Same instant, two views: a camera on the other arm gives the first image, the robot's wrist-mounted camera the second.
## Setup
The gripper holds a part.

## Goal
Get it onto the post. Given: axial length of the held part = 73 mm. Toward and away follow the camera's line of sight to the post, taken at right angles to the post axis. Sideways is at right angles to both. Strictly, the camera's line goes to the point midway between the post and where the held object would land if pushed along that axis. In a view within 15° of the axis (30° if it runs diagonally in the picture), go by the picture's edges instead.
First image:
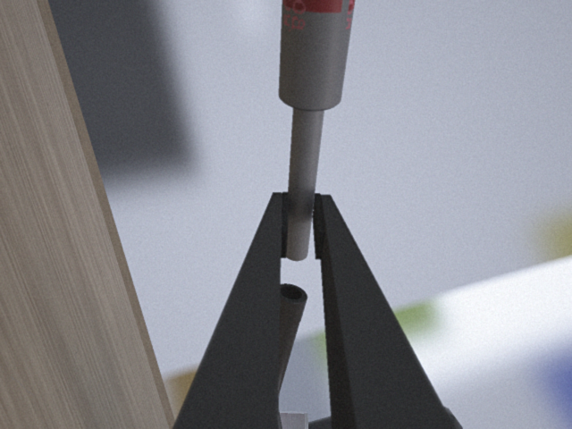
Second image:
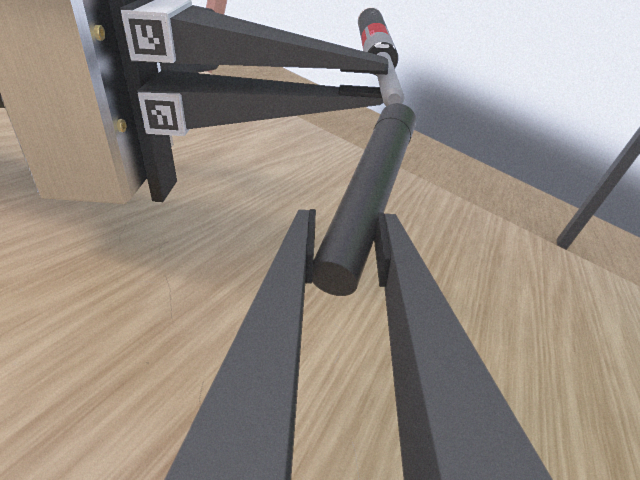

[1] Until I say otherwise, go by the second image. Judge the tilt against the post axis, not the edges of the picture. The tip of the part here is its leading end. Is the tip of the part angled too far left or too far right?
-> Too far right

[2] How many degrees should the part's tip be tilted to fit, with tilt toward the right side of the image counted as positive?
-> -19.5°

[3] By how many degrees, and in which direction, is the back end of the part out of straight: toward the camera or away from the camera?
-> 2.6°, away from the camera

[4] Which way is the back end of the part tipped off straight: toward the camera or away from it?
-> The back end is tipped away from the camera.
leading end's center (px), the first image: [291, 292]
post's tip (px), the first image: [295, 255]
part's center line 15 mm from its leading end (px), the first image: [281, 326]
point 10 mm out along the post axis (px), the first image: [293, 276]
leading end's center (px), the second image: [398, 119]
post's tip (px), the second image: [394, 100]
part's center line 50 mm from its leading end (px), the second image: [358, 216]
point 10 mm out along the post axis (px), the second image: [397, 109]
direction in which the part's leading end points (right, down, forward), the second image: [0.32, -0.70, 0.64]
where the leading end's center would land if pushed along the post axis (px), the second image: [392, 101]
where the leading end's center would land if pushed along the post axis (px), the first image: [294, 256]

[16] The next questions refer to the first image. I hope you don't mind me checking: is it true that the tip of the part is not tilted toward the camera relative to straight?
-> Yes

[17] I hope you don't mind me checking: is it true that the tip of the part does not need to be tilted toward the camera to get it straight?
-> No
